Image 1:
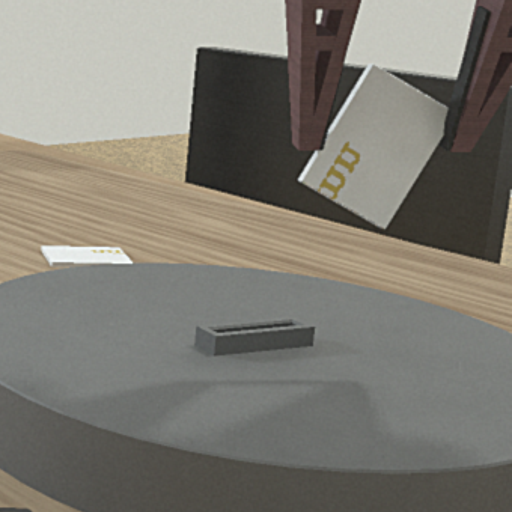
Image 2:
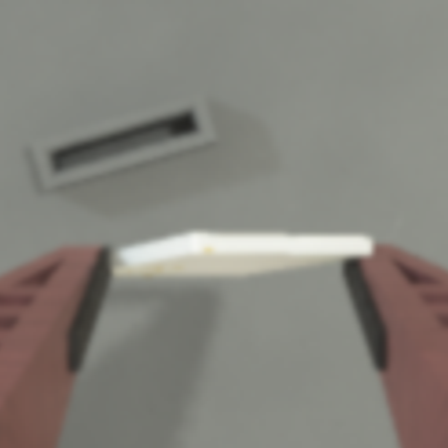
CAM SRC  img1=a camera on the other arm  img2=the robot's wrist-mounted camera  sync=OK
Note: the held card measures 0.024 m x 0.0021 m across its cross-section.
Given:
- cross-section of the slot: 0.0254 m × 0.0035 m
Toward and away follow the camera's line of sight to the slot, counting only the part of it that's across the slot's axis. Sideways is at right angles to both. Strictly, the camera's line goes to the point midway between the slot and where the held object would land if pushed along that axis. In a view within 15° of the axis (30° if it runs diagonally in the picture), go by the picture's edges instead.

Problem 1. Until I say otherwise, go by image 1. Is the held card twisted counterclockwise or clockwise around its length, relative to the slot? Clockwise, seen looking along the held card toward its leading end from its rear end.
clockwise
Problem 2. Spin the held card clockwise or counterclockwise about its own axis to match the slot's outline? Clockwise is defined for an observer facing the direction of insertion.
counterclockwise
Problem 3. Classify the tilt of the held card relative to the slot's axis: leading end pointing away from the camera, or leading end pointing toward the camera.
toward
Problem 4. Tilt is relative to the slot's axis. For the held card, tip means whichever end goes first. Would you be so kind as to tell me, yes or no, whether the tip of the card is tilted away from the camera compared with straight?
No
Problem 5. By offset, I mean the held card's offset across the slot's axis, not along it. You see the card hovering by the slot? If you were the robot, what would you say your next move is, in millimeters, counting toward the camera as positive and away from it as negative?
-15 mm
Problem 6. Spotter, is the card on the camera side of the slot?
Yes
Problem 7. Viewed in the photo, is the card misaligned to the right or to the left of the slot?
Right
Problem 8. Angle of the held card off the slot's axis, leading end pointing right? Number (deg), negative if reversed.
-23.2
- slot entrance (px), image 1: (255, 326)
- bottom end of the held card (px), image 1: (341, 204)
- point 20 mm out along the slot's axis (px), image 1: (263, 253)
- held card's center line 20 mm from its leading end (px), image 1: (385, 132)
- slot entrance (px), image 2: (123, 141)
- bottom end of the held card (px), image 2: (166, 266)
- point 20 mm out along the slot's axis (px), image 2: (112, 131)
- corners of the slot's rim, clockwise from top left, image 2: (49, 152), (192, 111), (198, 130), (54, 172)
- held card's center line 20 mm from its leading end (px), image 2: (236, 254)
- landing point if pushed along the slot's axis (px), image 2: (177, 260)
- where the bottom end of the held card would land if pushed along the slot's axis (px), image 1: (323, 352)
